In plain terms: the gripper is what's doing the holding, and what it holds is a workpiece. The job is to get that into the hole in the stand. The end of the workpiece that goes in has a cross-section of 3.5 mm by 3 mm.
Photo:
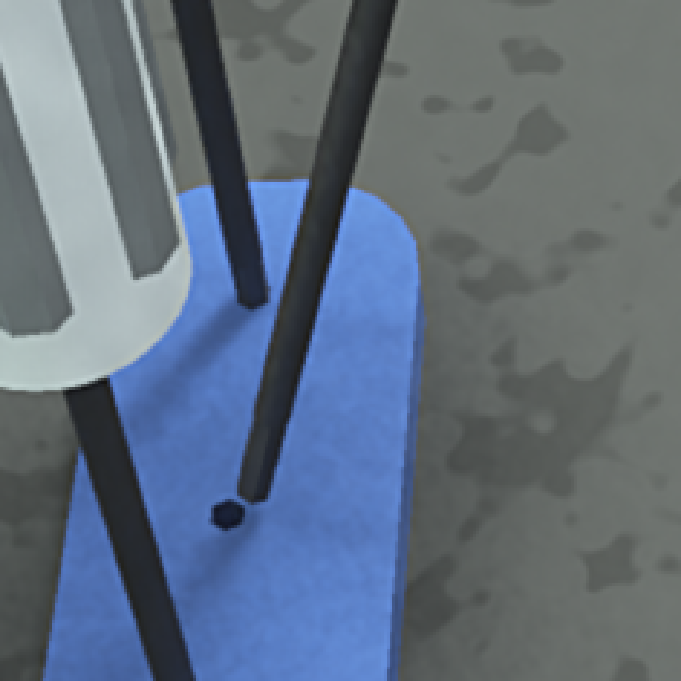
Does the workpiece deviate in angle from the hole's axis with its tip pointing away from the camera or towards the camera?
Towards
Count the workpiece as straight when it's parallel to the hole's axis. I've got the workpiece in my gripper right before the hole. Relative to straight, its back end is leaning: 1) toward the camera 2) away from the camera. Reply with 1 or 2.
2
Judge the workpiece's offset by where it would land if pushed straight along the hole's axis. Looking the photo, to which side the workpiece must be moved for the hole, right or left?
Left
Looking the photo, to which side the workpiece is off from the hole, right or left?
Right
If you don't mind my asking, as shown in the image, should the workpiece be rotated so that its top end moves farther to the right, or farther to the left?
Its top end should move 19° farther to the left.
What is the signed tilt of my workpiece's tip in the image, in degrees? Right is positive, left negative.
-19°
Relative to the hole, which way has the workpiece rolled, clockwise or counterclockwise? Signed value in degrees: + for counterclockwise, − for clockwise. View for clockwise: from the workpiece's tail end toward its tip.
3
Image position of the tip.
(252, 493)
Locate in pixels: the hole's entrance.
(227, 514)
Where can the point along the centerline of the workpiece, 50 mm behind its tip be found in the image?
(362, 53)
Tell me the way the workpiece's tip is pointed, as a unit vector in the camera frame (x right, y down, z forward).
[-0.21, 0.66, 0.72]
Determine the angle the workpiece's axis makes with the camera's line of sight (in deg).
46°
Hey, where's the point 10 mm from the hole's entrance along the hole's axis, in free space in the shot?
(211, 450)
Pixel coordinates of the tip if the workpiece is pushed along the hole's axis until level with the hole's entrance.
(255, 506)
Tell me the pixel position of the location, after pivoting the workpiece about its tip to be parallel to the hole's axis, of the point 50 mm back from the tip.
(163, 114)
